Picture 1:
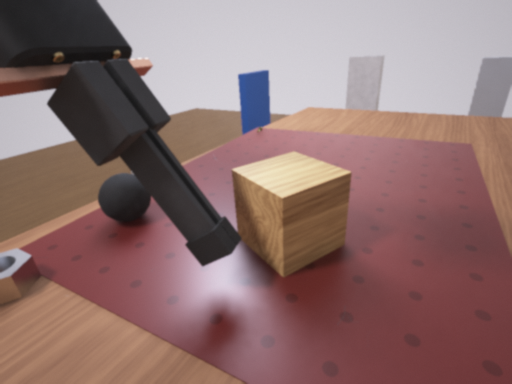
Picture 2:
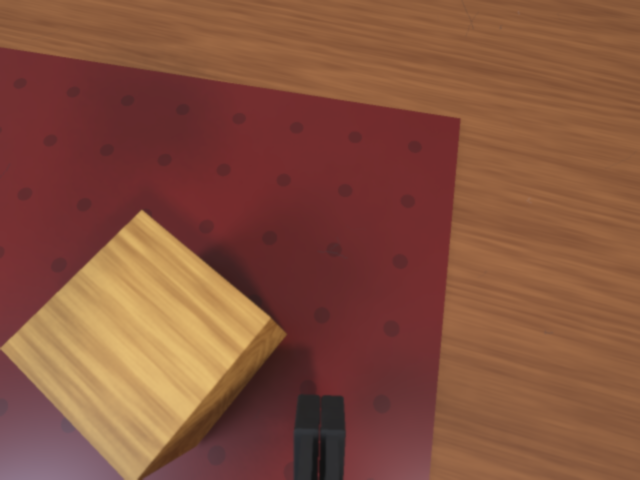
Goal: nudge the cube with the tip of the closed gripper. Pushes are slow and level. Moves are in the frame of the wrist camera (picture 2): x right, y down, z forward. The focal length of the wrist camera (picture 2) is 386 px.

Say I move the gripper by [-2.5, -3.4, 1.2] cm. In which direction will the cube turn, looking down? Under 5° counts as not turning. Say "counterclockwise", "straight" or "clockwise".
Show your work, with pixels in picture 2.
The push goes from [320, 424] to [252, 319].
In picture 2, it goes mostly up.
The center of mass is at [171, 339]. Projected to the push's height, it's at [175, 340].
The push's line passes right of the center of mass.
Pushing up, right of the center of mass, turns it counterclockwise.
Answer: counterclockwise
